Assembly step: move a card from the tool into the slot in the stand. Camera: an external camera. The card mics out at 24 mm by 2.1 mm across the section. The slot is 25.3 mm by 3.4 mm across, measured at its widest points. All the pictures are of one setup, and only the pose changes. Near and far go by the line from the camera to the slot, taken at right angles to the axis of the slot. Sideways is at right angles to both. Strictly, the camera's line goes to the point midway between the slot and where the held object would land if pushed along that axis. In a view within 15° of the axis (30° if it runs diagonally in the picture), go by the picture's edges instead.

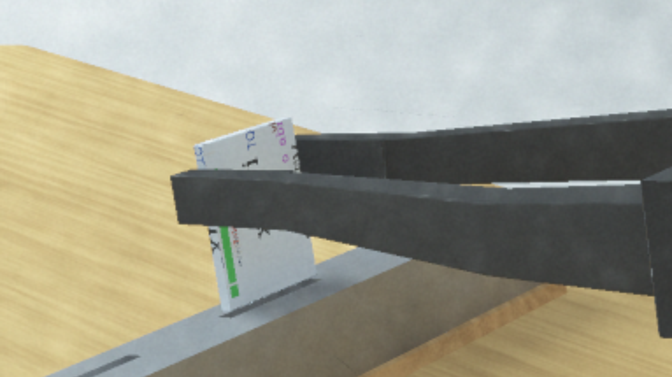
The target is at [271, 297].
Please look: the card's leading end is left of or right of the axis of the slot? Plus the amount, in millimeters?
0.0 mm
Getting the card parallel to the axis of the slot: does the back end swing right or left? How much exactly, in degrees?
0 degrees
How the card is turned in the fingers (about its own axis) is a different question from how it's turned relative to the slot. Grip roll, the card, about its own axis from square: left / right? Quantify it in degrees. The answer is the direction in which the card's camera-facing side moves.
0 degrees
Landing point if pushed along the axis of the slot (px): [271, 297]

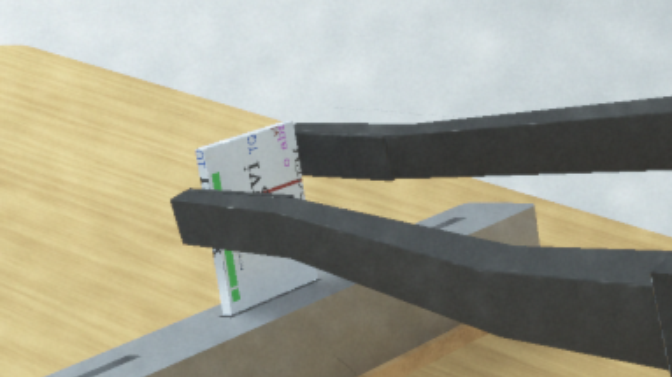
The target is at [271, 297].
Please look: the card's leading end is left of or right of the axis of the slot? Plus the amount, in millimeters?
0.1 mm right
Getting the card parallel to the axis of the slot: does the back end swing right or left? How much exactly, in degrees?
0 degrees
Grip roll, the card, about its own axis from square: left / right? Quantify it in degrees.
0 degrees
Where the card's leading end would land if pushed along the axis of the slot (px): [272, 297]

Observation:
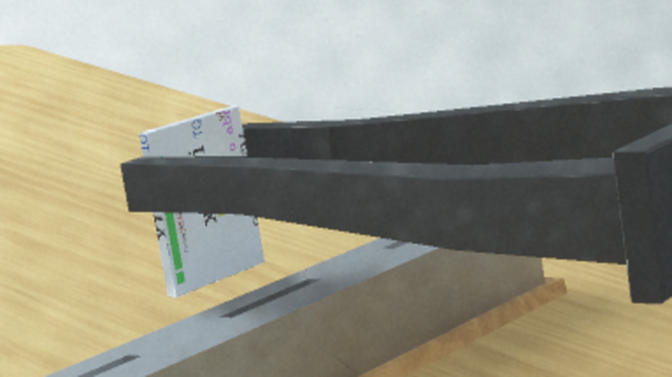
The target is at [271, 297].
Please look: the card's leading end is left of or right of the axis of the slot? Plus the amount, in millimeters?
9.2 mm left
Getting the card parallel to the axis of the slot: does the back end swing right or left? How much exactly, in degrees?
0 degrees
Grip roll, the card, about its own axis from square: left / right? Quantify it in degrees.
4 degrees left
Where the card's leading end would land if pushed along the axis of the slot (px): [220, 295]

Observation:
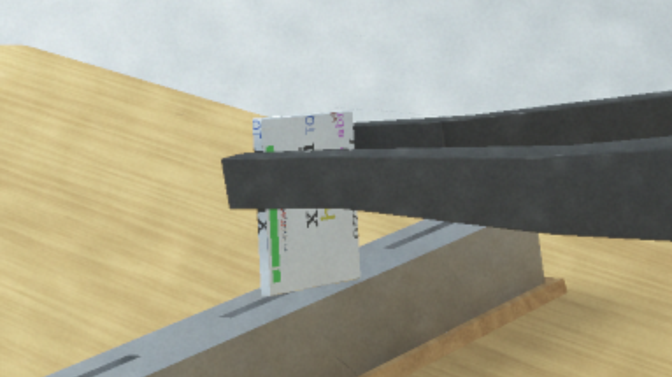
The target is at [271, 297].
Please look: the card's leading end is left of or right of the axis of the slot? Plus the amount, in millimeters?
7.5 mm right
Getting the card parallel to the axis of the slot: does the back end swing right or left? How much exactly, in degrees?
6 degrees left
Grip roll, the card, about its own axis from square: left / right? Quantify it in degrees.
0 degrees
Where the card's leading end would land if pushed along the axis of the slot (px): [316, 312]

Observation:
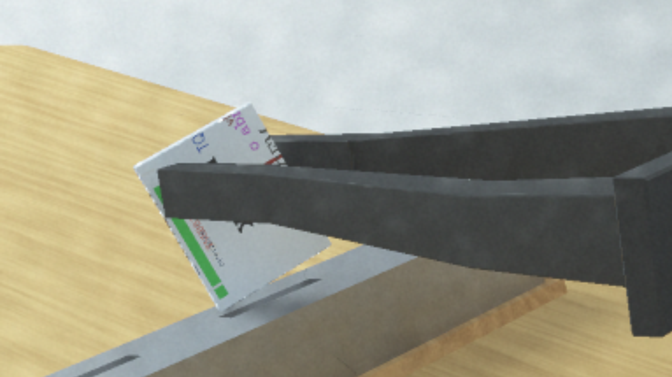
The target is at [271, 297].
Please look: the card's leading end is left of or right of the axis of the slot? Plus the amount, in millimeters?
1.4 mm right
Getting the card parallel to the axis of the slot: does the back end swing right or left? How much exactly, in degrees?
19 degrees right
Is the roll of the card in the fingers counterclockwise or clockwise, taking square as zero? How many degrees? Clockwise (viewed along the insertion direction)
33 degrees clockwise
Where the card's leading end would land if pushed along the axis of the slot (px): [279, 298]

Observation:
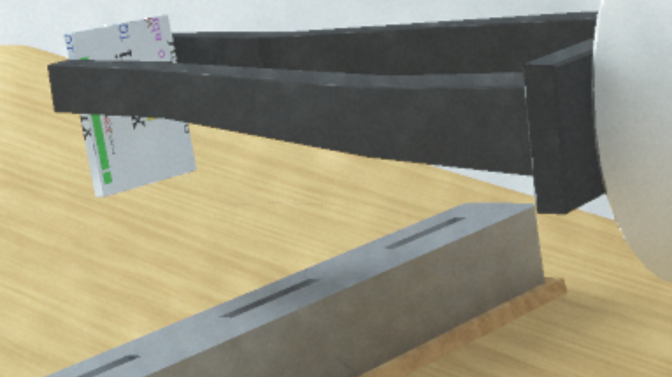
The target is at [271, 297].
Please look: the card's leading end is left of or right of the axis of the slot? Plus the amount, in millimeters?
18.9 mm left
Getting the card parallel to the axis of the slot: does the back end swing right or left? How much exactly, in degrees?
1 degree right
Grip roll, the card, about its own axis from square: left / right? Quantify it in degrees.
6 degrees left
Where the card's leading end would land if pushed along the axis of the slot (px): [166, 288]

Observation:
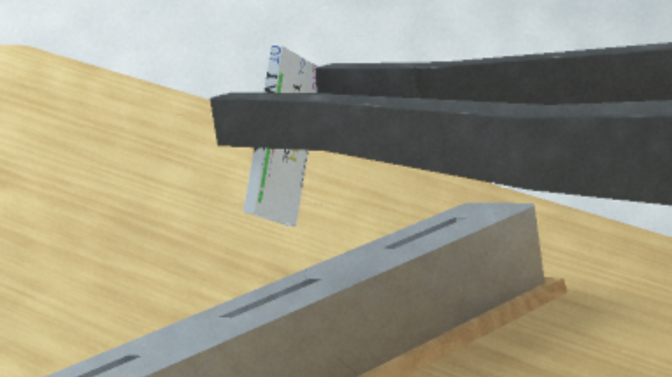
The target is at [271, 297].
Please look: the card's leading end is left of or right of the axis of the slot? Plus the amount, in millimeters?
2.1 mm right
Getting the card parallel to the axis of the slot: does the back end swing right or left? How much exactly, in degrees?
18 degrees left
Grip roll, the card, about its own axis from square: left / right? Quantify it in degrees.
22 degrees right
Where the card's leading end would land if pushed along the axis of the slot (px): [282, 295]

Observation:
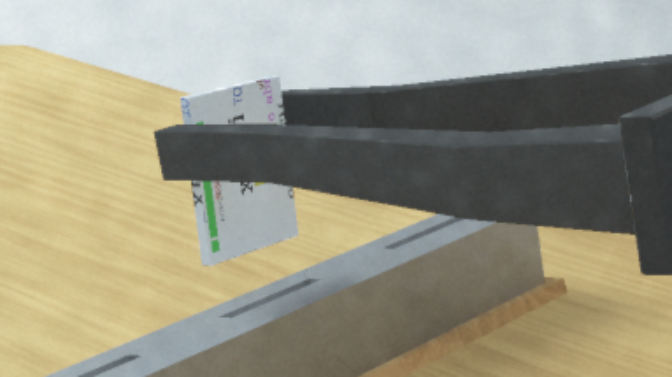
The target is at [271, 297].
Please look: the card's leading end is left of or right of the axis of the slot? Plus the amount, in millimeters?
2.2 mm left
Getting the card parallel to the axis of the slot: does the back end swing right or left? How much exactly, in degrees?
2 degrees left
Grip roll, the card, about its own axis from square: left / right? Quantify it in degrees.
0 degrees
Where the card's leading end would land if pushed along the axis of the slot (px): [259, 297]
